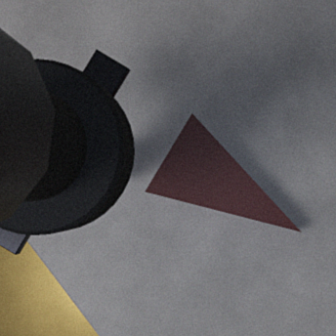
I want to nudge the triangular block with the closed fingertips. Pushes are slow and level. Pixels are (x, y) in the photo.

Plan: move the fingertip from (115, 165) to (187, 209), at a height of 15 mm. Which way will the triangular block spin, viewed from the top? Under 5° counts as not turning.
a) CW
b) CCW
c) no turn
b
